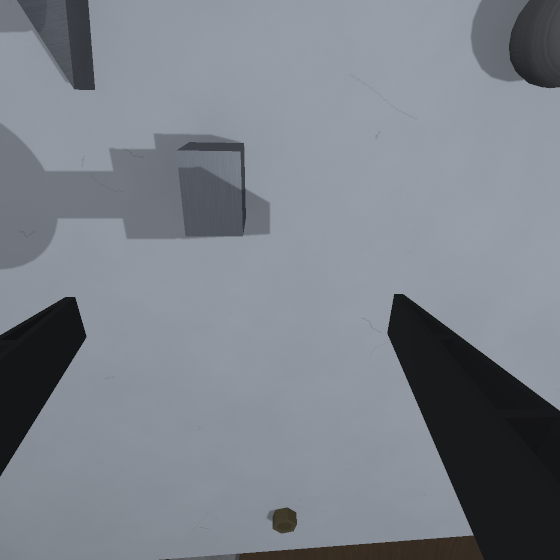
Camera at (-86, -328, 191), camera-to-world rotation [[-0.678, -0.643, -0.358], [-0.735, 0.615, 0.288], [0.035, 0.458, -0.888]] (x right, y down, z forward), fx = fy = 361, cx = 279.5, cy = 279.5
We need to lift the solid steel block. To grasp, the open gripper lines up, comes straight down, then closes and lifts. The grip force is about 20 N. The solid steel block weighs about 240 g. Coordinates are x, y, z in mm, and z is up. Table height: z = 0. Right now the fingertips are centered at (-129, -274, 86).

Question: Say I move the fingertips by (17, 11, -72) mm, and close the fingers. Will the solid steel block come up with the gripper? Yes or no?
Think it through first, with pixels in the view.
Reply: Open fingertips: (103, 232) and (311, 232)
Their height above the table: 14 mm
Way in: clear.
The fingers overlap it by 16 mm from their tips.
Width at the pads: 26 mm
Once gripped, the pads press on it head-on.
Weight: about 240 g
Center of mass: (215, 188), 18 mm horizontally from the middle of where it's gripped
The pads can hold that.
Answer: Yes
